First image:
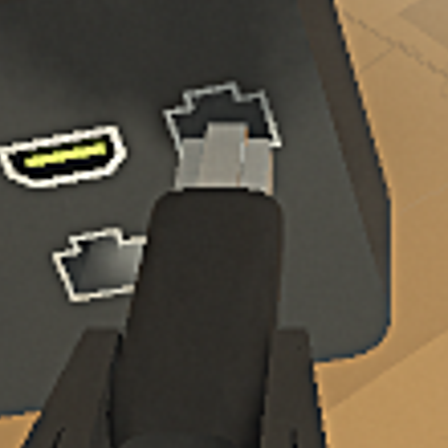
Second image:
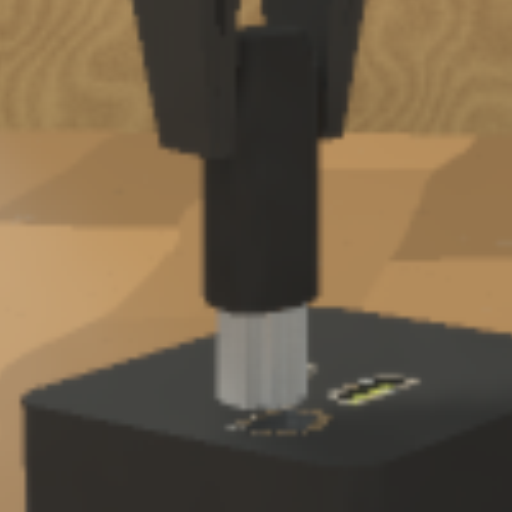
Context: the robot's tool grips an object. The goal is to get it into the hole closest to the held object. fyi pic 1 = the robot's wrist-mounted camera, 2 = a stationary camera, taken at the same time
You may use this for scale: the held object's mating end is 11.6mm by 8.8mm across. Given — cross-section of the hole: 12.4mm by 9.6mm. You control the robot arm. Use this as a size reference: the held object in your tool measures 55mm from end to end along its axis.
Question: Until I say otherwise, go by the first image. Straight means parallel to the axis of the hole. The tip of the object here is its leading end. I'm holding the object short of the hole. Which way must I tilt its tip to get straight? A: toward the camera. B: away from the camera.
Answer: A
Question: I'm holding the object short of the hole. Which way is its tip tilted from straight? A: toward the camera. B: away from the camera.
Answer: B
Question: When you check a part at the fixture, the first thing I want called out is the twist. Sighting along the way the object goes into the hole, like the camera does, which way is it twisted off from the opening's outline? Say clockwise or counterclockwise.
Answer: clockwise
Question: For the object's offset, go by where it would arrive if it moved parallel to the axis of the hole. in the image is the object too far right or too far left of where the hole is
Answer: too far right
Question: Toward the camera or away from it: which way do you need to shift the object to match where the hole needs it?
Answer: Toward
